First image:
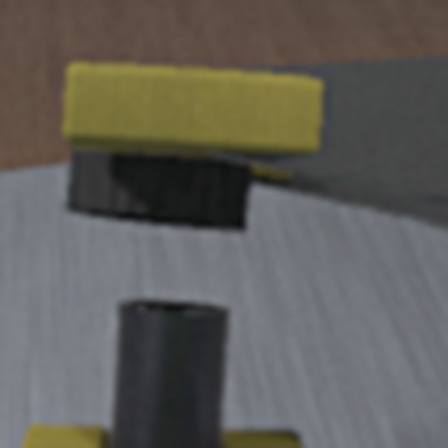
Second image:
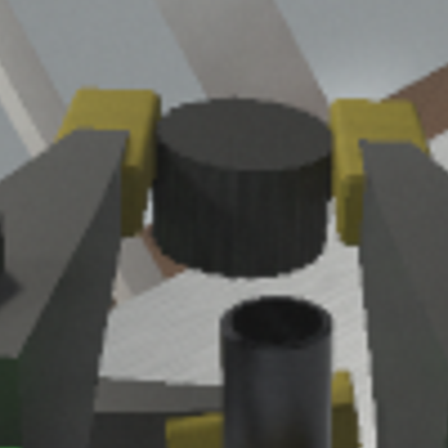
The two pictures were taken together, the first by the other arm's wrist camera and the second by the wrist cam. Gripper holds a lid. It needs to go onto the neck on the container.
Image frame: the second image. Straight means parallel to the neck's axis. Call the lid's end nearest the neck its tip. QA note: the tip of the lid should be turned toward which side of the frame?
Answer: Right
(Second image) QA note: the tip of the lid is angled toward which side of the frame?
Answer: Left
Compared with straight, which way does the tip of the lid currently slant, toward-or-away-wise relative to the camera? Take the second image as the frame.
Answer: Away from the camera
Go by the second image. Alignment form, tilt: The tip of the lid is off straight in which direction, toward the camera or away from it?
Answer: The tip is off straight by 3° away from the camera.
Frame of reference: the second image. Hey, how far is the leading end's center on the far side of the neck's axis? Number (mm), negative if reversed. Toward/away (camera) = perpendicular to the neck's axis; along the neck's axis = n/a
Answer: 2
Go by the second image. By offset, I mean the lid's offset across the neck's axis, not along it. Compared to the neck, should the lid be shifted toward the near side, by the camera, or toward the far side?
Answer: Toward the near side, 2 mm.
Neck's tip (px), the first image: (174, 305)
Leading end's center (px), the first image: (155, 220)
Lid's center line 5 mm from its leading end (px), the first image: (161, 171)
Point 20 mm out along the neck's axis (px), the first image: (187, 111)
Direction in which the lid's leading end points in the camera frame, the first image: [-0.11, 0.99, 0.12]
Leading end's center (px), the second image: (238, 236)
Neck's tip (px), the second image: (276, 320)
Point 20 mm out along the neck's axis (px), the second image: (276, 141)
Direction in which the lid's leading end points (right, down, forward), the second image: [-0.09, 0.93, 0.36]
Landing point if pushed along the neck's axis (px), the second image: (239, 309)
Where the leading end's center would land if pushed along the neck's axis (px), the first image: (149, 307)
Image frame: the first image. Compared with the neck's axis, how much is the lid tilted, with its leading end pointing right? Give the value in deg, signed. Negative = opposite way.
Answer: -3
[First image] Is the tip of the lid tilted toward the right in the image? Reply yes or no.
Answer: no
